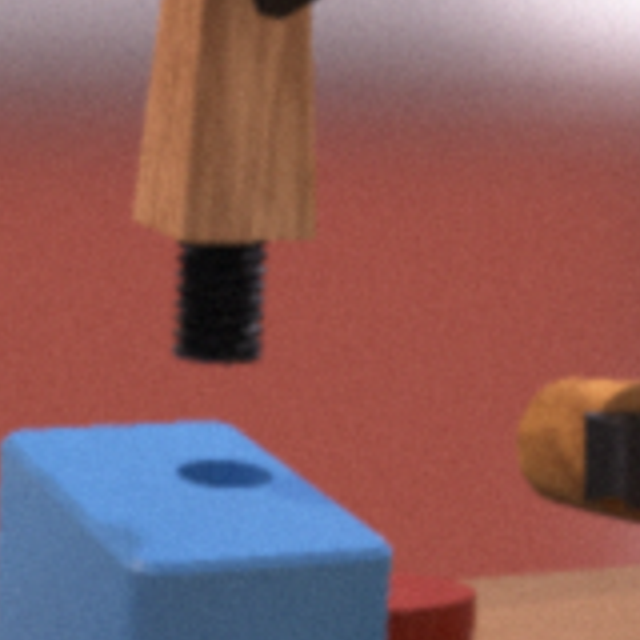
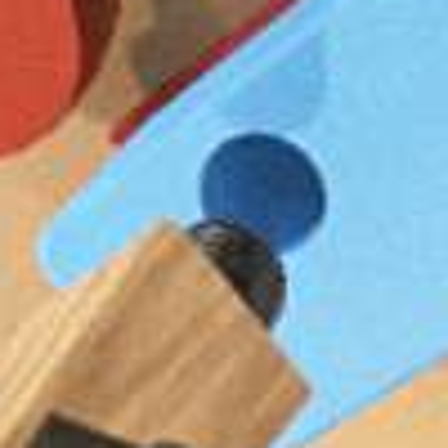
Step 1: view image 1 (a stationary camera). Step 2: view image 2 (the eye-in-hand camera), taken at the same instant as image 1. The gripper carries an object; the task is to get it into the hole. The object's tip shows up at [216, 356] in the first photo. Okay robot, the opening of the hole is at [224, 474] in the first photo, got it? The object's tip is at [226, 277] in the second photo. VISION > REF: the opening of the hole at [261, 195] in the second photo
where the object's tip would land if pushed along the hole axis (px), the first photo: [209, 473]
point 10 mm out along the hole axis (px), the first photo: [228, 418]
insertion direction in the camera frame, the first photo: [-0.07, 0.97, 0.23]
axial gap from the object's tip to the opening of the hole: 21 mm
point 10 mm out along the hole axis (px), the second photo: [241, 224]
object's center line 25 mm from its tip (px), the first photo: [224, 210]
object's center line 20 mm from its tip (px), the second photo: [168, 353]
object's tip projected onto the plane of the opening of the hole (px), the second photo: [269, 214]

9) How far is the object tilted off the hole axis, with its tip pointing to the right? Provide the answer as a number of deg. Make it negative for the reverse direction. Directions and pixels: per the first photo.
0.6
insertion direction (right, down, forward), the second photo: [0.37, -0.46, 0.81]

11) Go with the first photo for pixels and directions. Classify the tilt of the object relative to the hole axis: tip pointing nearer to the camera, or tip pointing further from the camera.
nearer

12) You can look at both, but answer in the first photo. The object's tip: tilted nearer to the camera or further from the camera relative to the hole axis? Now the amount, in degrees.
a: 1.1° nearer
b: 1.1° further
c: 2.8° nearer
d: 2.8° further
c

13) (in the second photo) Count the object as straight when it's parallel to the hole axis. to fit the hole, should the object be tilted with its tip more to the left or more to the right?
left

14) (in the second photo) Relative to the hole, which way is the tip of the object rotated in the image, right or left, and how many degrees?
Right, 2.4 degrees
